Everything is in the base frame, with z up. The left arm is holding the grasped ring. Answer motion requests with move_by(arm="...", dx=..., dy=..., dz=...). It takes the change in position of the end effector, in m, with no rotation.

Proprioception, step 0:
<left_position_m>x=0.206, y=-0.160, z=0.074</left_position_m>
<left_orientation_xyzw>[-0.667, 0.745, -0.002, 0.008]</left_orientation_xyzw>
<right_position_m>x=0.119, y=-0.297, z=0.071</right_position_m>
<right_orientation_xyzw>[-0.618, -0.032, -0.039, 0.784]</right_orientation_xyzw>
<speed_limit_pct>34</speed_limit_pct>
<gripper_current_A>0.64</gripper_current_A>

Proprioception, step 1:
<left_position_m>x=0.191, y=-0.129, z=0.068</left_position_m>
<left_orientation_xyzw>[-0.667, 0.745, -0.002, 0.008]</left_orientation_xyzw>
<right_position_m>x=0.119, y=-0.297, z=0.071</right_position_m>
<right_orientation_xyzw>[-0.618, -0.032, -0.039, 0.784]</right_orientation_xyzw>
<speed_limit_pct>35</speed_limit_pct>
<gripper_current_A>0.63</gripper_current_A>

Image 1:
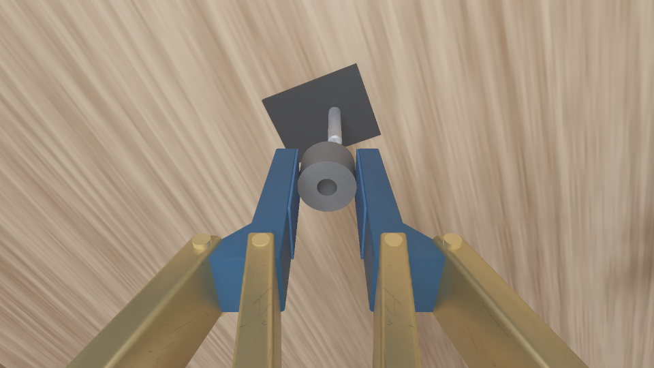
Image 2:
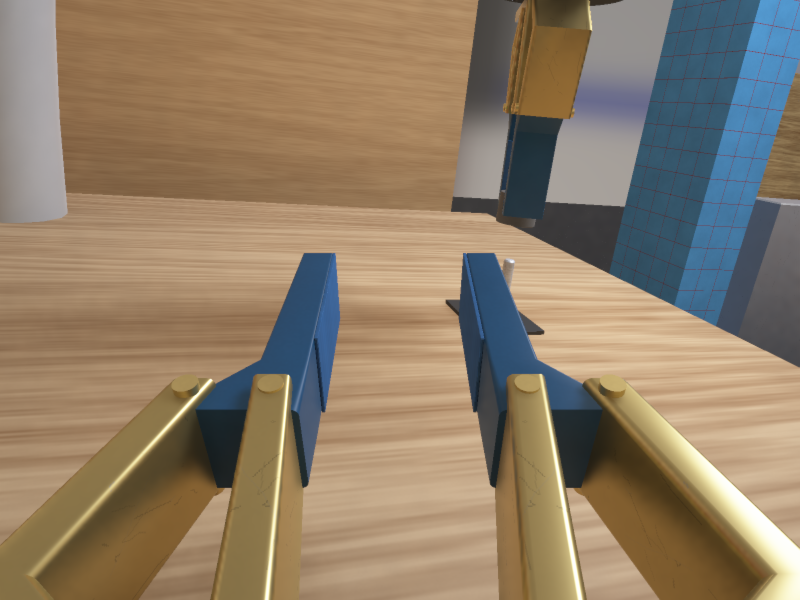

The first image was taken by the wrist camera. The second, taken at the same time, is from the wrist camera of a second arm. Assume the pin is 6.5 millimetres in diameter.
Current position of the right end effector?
x=0.119, y=-0.297, z=0.071

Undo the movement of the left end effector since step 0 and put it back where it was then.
move_by(arm="left", dx=0.015, dy=-0.031, dz=0.006)

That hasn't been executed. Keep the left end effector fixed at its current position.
move_by(arm="left", dx=0.000, dy=0.000, dz=0.000)

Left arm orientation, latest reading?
[-0.667, 0.745, -0.002, 0.008]
